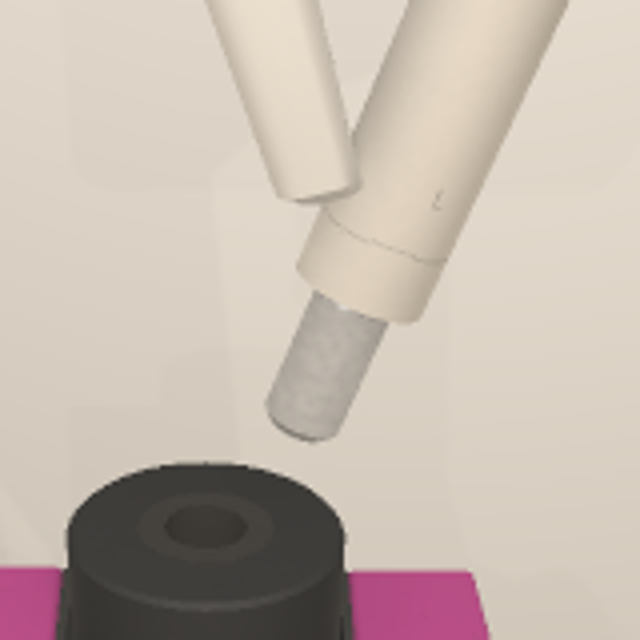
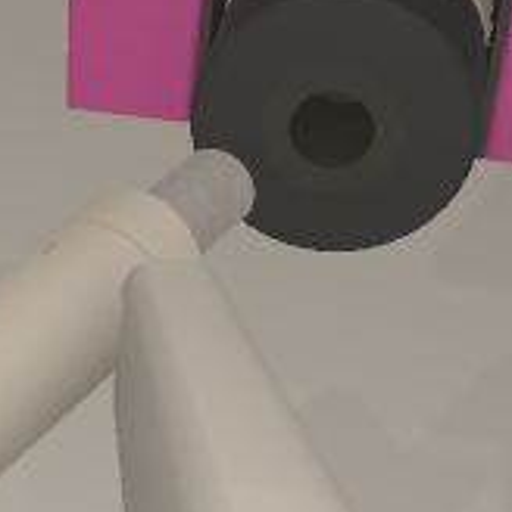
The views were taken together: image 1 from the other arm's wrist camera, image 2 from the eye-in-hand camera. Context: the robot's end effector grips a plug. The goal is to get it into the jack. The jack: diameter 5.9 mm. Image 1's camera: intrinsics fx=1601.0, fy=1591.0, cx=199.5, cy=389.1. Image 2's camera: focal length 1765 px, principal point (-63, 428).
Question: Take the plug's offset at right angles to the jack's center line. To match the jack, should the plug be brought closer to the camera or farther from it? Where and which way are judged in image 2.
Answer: Closer
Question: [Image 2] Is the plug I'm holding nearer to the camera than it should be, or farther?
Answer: It's farther than it should be.
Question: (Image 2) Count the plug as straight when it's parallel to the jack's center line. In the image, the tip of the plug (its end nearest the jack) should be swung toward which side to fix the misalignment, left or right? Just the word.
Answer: left
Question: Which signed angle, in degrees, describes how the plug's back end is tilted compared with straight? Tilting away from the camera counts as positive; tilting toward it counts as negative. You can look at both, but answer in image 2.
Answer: +4.9°
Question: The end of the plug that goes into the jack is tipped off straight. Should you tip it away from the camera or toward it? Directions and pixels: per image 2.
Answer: away
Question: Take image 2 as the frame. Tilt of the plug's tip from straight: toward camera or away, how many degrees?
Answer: Toward, 4.9°
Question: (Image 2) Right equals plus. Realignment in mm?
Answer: 6.1 mm
